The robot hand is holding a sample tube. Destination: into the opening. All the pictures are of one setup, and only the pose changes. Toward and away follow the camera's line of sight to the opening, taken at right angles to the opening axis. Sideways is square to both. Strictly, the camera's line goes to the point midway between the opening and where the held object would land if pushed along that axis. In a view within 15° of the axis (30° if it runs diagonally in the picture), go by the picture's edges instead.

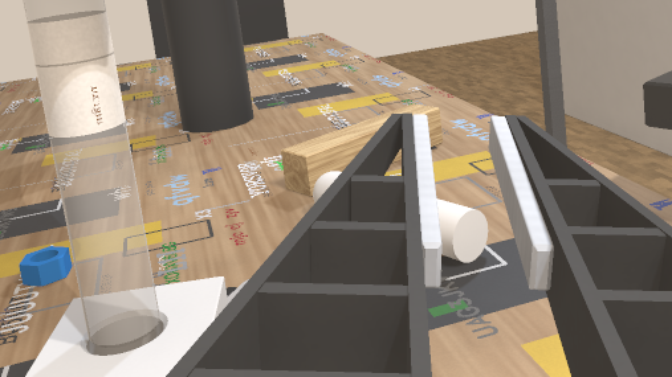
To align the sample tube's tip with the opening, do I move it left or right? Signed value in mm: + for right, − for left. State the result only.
-0.1
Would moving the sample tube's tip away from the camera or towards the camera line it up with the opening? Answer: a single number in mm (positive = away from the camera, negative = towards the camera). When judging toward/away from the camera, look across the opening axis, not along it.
0.0
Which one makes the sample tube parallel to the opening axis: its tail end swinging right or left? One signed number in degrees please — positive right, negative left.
0
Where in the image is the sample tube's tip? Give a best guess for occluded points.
(125, 330)
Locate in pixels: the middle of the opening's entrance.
(124, 331)

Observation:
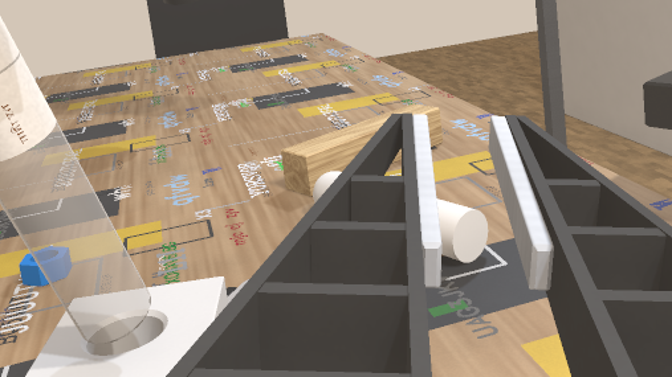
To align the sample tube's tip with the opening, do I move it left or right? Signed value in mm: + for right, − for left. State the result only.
+0.8
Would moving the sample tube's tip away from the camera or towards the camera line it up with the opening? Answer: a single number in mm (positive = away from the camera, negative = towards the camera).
+6.1
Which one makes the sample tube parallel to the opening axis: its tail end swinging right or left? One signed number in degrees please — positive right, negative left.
+15
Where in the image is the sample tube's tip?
(118, 317)
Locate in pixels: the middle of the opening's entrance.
(124, 331)

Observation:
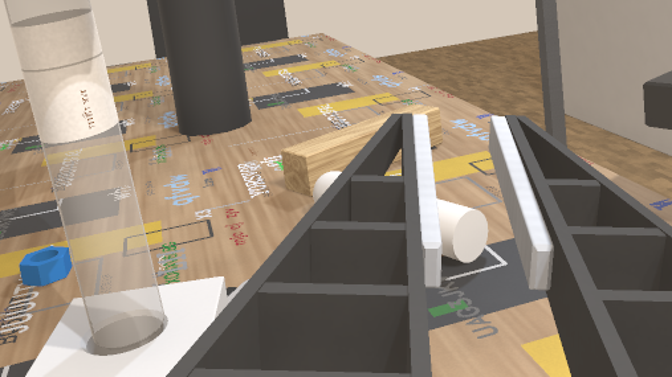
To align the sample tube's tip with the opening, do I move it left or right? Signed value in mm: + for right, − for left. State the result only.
-1.1
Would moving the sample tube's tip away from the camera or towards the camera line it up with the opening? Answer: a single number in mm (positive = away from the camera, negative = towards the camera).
+2.2
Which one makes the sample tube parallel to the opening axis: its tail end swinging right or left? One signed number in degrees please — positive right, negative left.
+3
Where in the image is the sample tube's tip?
(130, 329)
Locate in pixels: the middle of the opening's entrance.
(124, 331)
